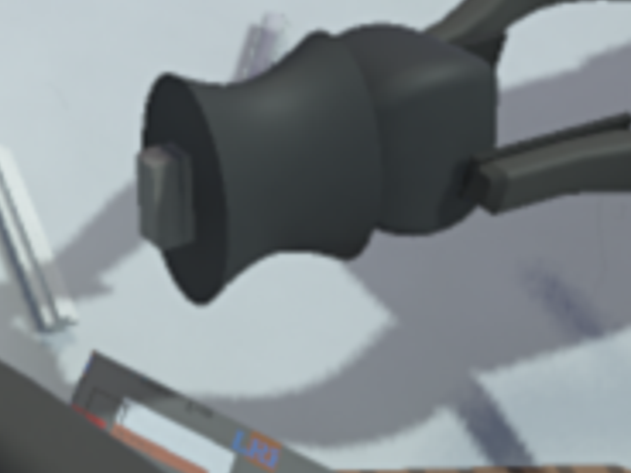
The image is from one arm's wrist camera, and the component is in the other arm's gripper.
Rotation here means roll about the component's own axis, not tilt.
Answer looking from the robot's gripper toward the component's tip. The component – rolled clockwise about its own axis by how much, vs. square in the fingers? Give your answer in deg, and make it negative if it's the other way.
12
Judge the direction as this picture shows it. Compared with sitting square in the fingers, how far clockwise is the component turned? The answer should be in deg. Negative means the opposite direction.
-12
